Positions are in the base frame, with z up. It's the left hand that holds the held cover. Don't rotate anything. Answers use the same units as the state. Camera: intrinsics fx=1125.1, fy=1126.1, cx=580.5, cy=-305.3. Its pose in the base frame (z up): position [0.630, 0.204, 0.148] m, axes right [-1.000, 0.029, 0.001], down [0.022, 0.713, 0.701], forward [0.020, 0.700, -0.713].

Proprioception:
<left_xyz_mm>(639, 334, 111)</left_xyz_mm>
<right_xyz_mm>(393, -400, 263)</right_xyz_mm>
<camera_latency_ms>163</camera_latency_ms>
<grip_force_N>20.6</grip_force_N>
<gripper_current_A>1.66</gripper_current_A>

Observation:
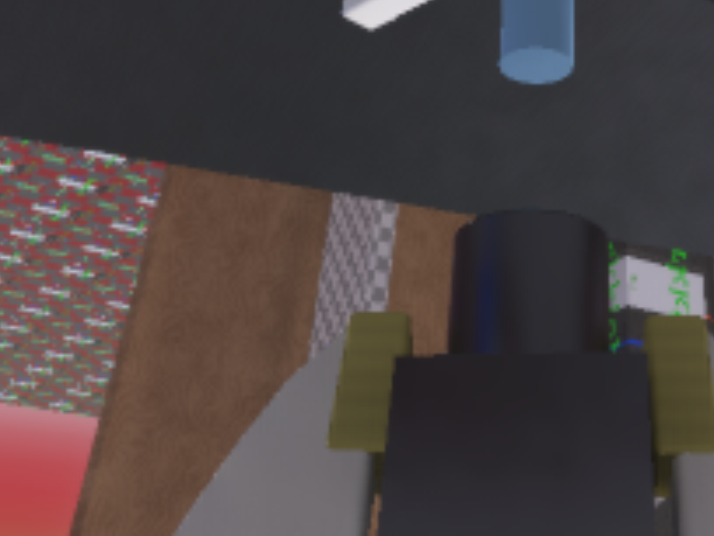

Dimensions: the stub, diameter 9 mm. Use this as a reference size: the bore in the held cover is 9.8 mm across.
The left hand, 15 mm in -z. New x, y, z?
(639, 334, 96)
